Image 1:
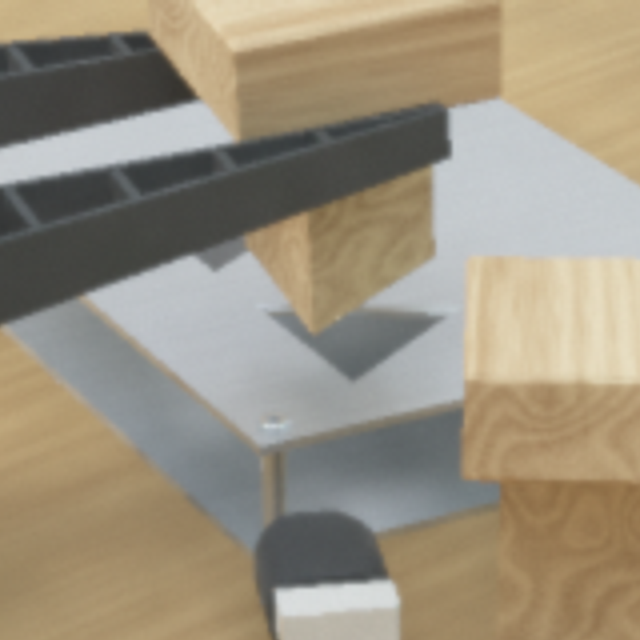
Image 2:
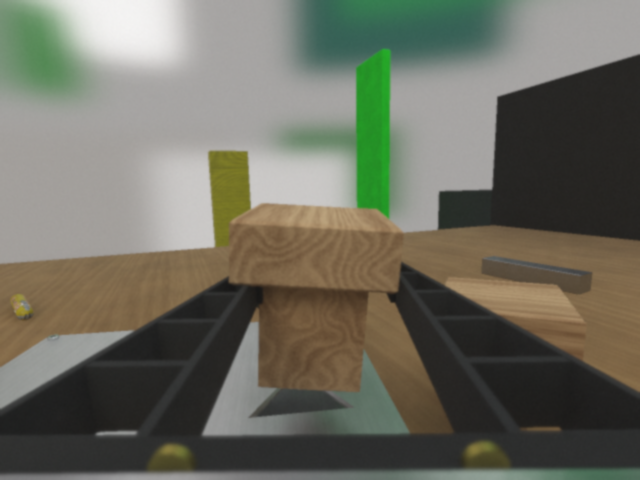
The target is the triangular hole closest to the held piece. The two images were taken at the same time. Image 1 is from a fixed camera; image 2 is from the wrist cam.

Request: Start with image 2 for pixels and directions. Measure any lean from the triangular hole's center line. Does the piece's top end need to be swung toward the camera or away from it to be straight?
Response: The top end needs to be swung away from the camera.
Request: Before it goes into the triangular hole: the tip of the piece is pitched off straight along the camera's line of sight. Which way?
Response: Away from the lens
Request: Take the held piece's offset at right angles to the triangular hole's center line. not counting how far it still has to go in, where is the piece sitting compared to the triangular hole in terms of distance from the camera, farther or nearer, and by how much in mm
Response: nearer, 7.0 mm
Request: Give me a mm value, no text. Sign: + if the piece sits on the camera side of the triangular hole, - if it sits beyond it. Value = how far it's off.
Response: 7.0
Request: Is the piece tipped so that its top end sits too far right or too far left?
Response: right
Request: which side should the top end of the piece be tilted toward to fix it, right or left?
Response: left
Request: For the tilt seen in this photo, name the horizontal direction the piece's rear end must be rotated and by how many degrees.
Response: Left, 4.2°
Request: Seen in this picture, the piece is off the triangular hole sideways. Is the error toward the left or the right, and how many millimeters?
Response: Toward the right, 4.2 mm
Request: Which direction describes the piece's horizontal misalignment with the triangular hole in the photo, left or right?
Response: Right
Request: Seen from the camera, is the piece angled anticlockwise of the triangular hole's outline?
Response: No
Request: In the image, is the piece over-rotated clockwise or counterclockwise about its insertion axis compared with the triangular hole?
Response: clockwise
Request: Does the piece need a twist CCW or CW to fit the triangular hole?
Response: It needs a 7.5° twist CCW.
